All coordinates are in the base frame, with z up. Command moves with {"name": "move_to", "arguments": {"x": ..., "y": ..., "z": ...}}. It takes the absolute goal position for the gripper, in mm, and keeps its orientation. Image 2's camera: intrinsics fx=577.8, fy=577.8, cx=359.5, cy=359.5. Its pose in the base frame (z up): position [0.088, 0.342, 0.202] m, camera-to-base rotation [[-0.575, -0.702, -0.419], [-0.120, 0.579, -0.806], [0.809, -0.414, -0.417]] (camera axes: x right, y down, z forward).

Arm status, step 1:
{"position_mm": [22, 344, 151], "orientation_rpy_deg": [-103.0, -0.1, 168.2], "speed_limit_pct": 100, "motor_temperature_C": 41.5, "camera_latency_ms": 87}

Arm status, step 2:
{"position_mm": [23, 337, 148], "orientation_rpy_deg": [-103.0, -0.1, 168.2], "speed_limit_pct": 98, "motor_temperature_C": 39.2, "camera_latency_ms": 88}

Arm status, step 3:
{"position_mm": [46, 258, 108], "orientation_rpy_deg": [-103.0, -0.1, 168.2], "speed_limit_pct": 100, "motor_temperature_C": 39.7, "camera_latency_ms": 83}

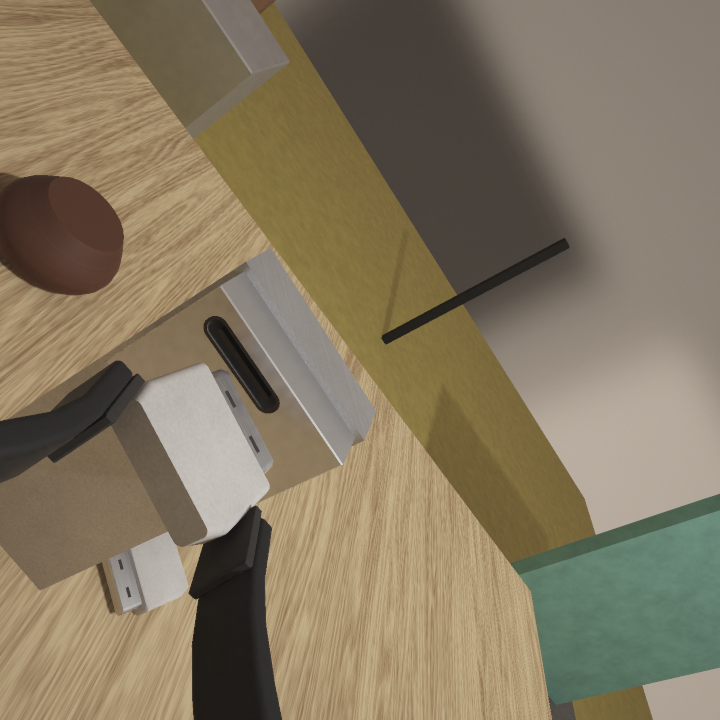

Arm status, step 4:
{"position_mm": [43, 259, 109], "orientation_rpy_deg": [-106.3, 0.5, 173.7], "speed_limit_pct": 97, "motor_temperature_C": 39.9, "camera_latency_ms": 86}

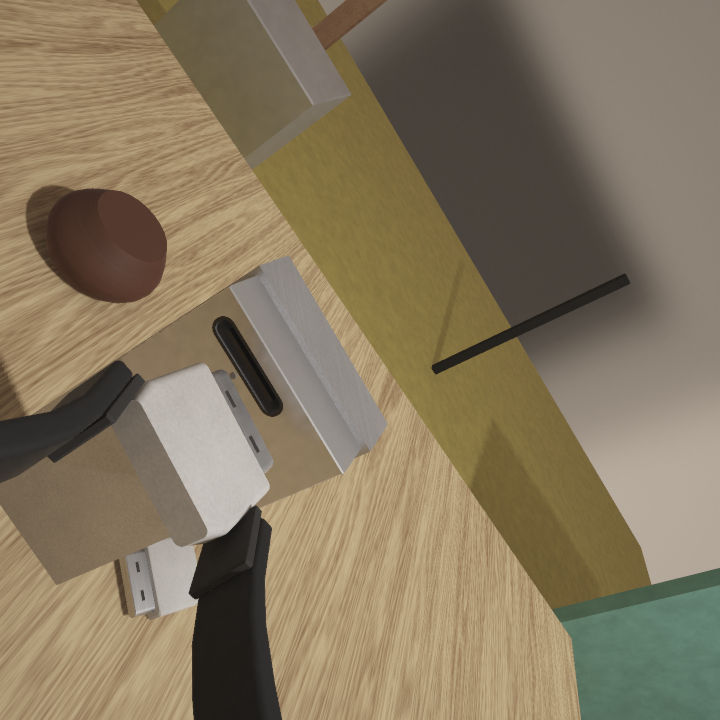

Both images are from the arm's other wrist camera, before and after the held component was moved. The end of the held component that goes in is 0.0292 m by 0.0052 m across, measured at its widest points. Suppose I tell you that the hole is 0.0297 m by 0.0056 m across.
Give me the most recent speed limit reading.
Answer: 97%

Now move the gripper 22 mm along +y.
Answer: {"name": "move_to", "arguments": {"x": 43, "y": 281, "z": 109}}

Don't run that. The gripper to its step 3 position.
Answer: {"name": "move_to", "arguments": {"x": 46, "y": 258, "z": 108}}
